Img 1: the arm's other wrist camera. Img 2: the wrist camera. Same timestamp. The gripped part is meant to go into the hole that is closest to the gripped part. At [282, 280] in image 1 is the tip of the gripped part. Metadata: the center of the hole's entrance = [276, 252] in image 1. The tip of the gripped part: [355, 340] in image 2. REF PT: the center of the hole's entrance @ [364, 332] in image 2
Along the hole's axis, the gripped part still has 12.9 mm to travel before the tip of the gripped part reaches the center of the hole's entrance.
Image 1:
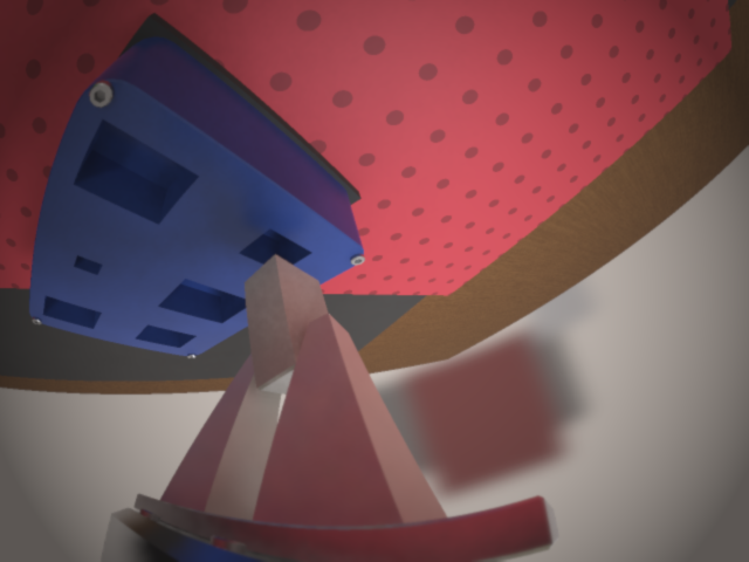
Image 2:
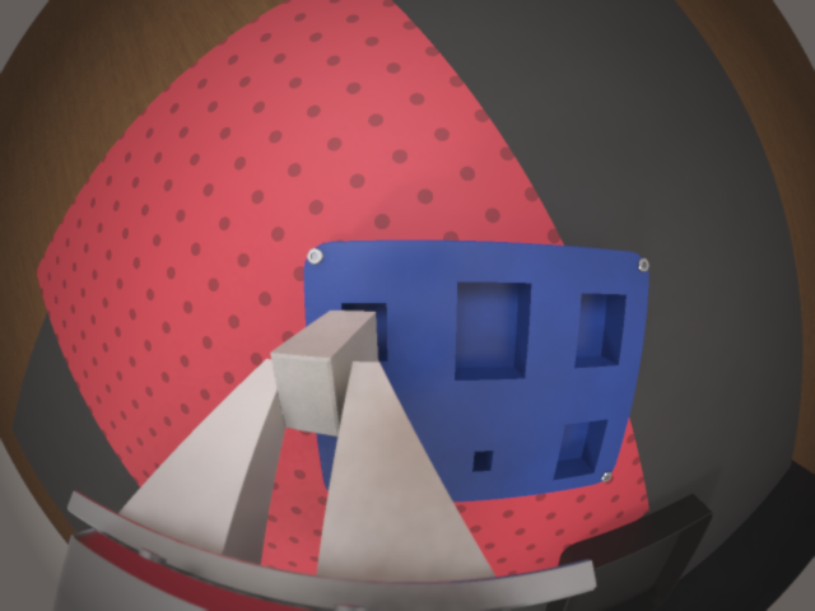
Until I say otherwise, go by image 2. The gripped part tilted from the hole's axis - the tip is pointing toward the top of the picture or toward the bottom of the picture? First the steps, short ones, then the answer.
Tip at [355, 340]
30 mm back along its center line: [320, 379]
If it were straight, that would be at [335, 368]
The difference has a component of 12.6 px toward the bottom of the picture
At about 3.54 px/mm, that's 12.6 / 3.54 = 3.6 mm
Its rear end leans asin(3.6 / 30) = 7° that way, so its tip points toward the top of the picture
Final answer: up
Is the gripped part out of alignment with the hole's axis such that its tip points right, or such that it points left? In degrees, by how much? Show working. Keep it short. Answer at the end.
Tip at [355, 340]
30 mm back along its center line: [320, 379]
If it were straight, that would be at [335, 368]
The difference has a component of 17.0 px left
At about 3.6 px/mm, that's 17.0 / 3.6 = 4.7 mm
Its rear end leans asin(4.7 / 30) = 9° that way, so its tip points right
Final answer: 9 degrees right
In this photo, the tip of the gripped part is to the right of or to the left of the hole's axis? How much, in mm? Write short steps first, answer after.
Tip at [355, 340], hole at [364, 332]
Gap along the axis ≈ 12.9 mm
Pushed straight in, it lands at [360, 333]
Its miss has a component of 3.7 px left
Scale that way ≈ 2.54 px/mm
Offset = 3.7 / 2.54 = 1.5 mm
Final answer: 1.5 mm left
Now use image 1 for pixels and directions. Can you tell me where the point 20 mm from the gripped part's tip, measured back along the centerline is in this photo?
[291, 326]
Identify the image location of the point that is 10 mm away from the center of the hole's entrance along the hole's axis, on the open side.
[278, 275]
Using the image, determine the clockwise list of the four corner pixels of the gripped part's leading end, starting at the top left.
[246, 280], [275, 255], [315, 279], [288, 301]
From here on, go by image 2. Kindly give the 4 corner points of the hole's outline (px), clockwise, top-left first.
[341, 303], [386, 302], [387, 361], [343, 361]
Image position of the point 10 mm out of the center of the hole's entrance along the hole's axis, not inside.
[360, 338]
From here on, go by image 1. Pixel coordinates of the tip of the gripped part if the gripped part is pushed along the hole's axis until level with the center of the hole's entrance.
[278, 250]
